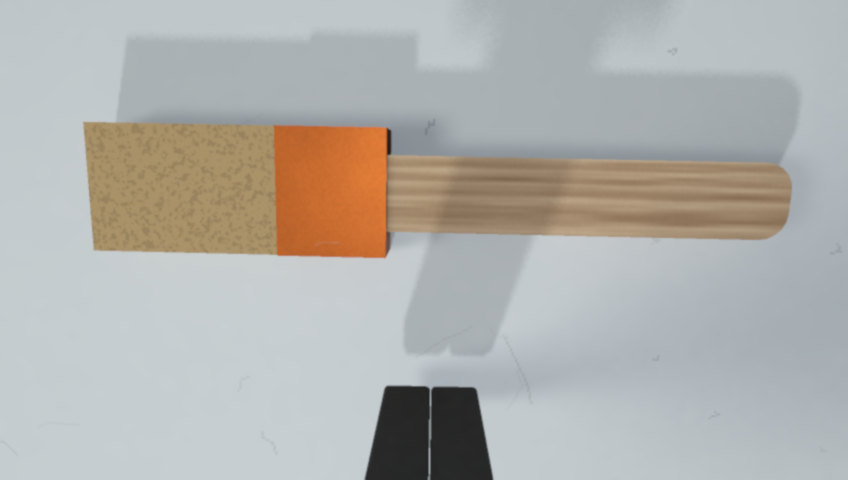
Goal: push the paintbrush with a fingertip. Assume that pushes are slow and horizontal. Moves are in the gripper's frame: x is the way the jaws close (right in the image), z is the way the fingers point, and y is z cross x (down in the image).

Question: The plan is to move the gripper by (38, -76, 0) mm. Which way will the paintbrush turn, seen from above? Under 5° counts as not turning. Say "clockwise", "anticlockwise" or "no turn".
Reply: anticlockwise
